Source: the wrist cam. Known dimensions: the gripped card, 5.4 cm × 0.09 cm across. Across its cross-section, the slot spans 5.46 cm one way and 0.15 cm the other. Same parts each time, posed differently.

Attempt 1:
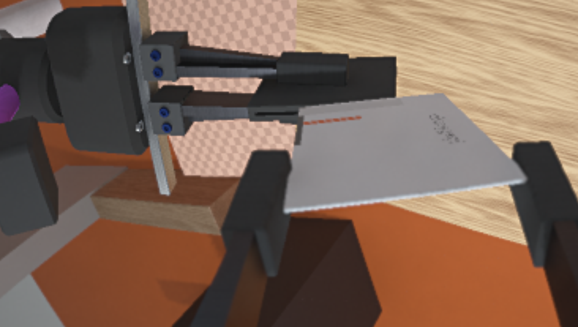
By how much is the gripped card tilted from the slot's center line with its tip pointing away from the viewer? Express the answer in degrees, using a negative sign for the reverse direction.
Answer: 14

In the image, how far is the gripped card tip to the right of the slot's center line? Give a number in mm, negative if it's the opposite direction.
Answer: 18.7

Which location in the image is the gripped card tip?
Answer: x=371, y=100

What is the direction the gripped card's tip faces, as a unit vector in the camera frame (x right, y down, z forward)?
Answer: [-0.16, -0.28, 0.95]

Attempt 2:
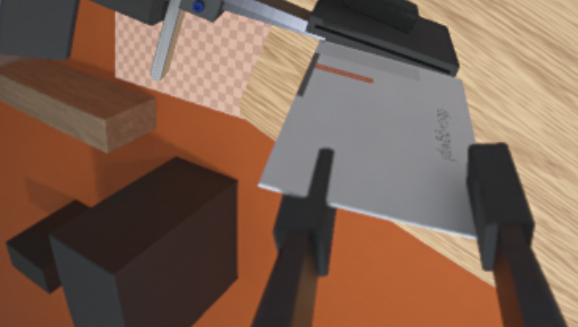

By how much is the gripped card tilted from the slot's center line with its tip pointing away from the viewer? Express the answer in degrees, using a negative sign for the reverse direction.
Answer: -1

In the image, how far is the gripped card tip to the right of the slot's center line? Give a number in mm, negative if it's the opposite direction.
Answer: 3.1

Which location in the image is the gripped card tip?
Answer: x=391, y=60

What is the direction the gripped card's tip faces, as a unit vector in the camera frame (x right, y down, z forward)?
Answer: [0.00, -0.50, 0.87]

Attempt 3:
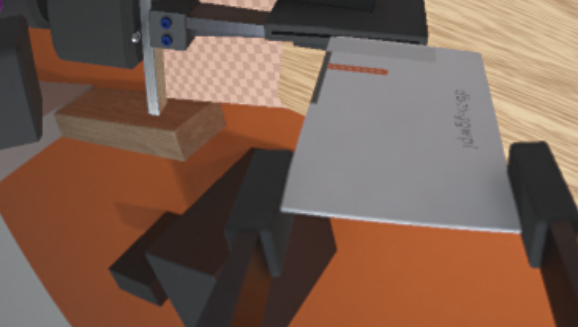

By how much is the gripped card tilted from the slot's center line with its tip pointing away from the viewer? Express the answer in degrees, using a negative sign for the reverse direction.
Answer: 0

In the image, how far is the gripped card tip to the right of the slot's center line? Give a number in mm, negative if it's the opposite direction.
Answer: 22.2

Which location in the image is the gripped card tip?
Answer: x=406, y=44

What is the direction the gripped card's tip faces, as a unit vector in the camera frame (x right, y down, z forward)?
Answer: [0.01, -0.58, 0.82]

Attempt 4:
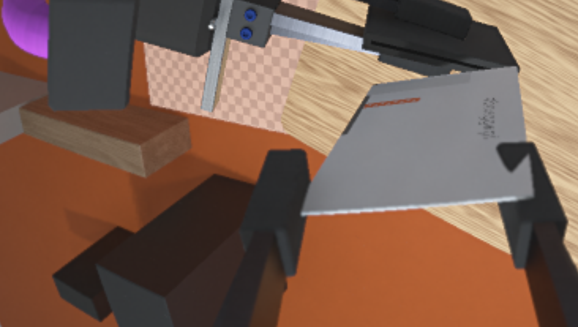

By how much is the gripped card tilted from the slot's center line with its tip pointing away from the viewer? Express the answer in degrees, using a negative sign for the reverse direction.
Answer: 8

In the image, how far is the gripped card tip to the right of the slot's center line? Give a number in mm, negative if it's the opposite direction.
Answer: -1.2

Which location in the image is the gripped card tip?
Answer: x=443, y=76

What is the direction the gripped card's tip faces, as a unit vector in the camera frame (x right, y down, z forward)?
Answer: [0.16, -0.41, 0.90]

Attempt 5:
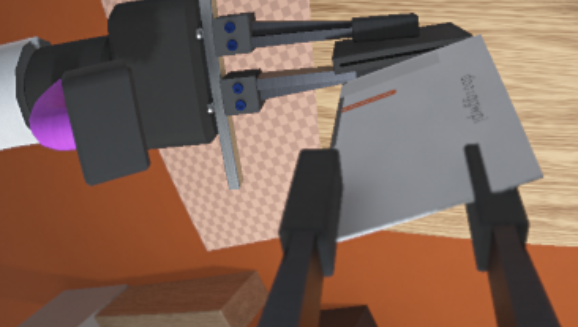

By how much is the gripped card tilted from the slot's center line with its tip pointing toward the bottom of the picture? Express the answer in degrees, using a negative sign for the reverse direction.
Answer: -12

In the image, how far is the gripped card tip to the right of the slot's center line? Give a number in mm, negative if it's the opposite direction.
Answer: -0.6

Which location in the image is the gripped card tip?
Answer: x=410, y=59

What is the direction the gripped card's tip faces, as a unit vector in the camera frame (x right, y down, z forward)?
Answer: [-0.03, -0.50, 0.87]

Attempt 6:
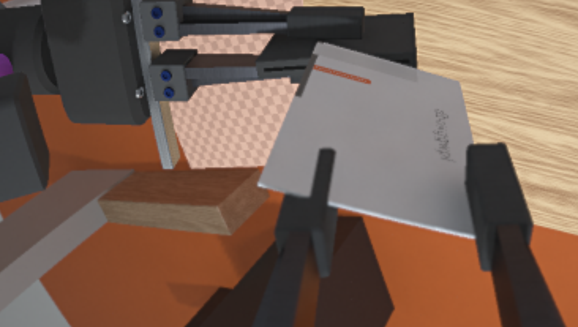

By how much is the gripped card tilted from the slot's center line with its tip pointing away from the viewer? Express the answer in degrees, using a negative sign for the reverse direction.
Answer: 0

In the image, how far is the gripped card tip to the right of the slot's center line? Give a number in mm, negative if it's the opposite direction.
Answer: 19.4

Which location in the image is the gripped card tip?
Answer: x=389, y=62

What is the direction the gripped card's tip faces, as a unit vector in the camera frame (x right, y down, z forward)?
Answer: [-0.01, -0.49, 0.87]

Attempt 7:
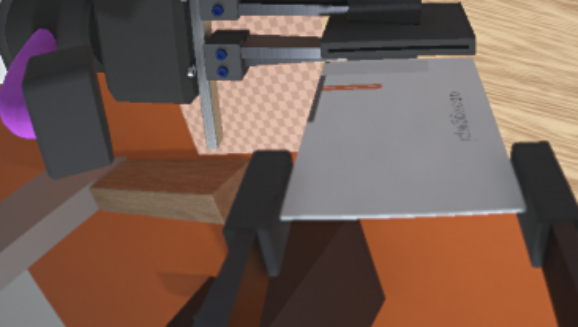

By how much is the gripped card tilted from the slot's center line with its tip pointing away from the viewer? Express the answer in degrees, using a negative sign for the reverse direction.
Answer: 0

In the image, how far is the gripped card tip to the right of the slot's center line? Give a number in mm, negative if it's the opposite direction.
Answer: 0.0

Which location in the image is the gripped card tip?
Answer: x=398, y=60

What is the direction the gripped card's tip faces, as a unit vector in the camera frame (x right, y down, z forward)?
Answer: [-0.03, -0.50, 0.87]
